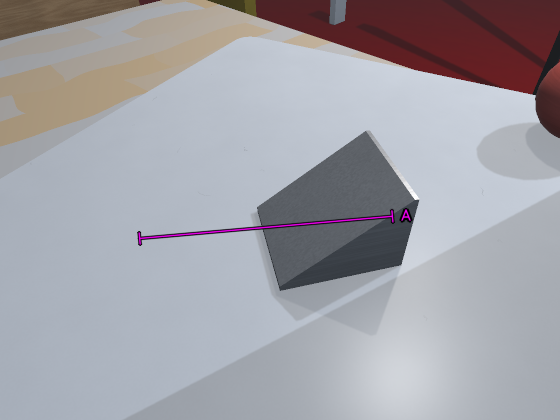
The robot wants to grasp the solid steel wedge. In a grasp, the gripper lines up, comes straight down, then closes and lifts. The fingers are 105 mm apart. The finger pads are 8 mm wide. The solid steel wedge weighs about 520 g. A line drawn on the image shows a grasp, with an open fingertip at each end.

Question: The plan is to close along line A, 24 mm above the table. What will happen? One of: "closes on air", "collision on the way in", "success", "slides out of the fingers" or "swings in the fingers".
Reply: collision on the way in
